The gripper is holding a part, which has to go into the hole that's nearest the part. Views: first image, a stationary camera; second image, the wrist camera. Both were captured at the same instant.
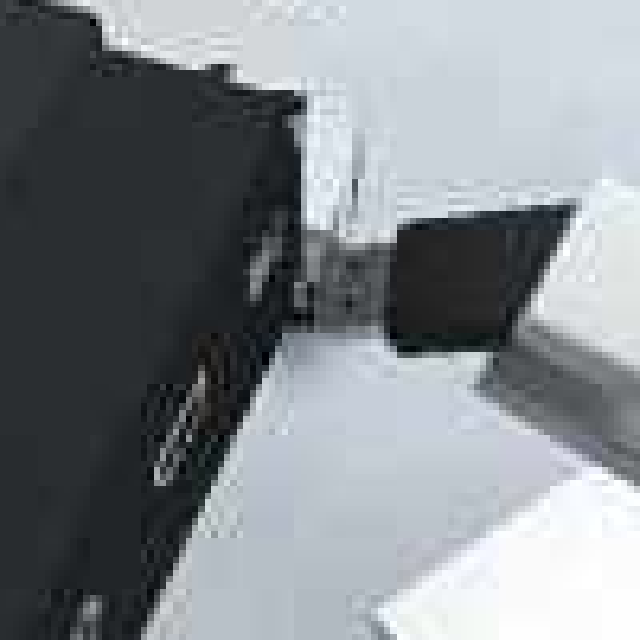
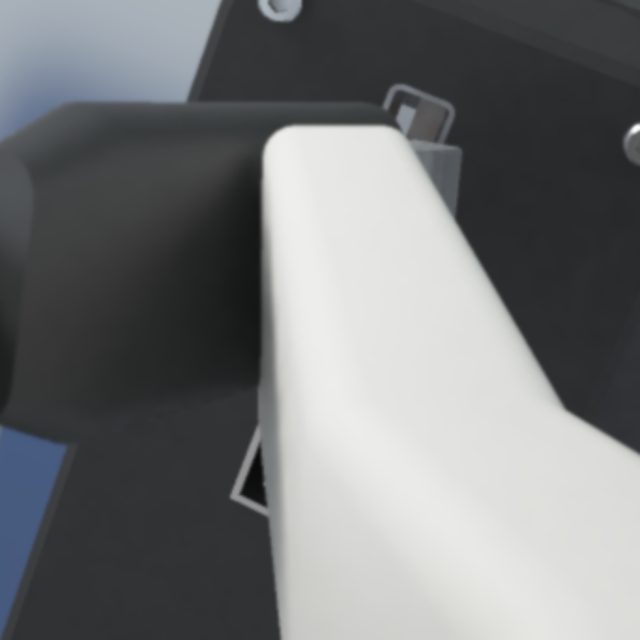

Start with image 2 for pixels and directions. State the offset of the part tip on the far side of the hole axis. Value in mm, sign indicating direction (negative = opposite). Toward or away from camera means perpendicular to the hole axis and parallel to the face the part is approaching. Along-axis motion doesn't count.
0.9
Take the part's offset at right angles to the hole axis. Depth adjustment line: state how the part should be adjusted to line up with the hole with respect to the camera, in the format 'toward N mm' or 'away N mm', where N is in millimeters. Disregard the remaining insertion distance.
toward 0.9 mm
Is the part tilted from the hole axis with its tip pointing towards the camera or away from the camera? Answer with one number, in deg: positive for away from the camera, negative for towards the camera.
6.5
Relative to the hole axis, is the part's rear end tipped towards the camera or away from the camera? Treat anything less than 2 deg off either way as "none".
Towards
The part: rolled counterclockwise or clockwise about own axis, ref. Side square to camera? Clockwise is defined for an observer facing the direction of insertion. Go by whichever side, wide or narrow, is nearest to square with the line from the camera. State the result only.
Clockwise
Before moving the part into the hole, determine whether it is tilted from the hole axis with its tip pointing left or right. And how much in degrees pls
Right, 25.4 deg
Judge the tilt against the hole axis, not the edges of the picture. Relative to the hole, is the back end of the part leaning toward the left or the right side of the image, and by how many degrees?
Toward the left side, 25.4 degrees
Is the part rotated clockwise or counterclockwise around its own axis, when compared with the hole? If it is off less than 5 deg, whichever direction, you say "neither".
Counterclockwise
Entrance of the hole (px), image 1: x=266, y=257
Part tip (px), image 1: x=323, y=296
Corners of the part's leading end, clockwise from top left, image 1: x=321, y=248, x=337, y=262, x=325, y=344, x=309, y=330
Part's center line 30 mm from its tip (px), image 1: x=522, y=277
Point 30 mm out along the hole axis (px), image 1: x=478, y=319
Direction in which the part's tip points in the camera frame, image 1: [-0.84, 0.20, 0.51]
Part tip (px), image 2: x=431, y=216
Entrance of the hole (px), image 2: x=398, y=161
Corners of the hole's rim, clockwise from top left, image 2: x=396, y=87, x=451, y=109, x=401, y=233, x=348, y=211
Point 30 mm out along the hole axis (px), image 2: x=351, y=294
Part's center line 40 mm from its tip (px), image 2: x=109, y=264
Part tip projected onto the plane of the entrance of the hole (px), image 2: x=438, y=184
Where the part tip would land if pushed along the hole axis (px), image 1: x=265, y=279
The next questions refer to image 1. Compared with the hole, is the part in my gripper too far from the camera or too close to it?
It's too far from the camera.
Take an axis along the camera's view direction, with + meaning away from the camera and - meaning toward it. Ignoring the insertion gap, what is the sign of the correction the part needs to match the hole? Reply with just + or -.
-
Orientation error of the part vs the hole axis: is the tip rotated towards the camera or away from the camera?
Away
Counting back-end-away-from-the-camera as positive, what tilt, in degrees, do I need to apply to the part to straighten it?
18.8 degrees
